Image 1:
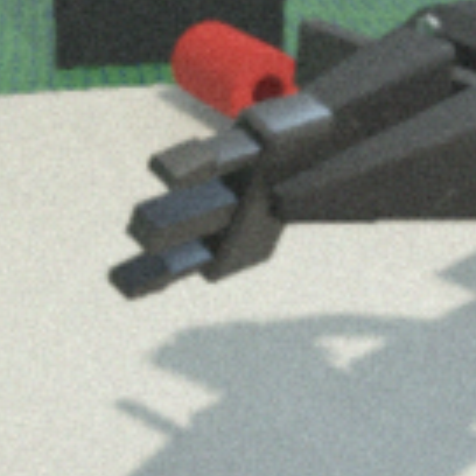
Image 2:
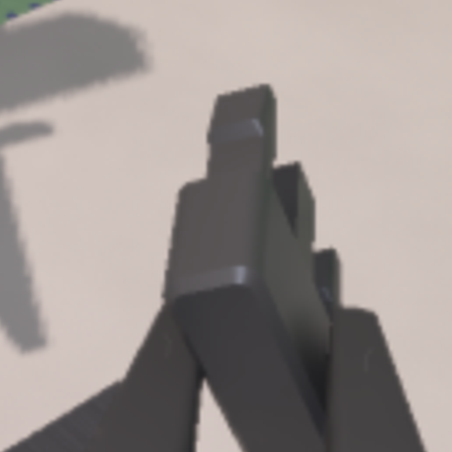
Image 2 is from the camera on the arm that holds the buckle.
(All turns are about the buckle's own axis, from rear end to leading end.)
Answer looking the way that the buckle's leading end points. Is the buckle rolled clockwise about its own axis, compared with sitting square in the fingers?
No
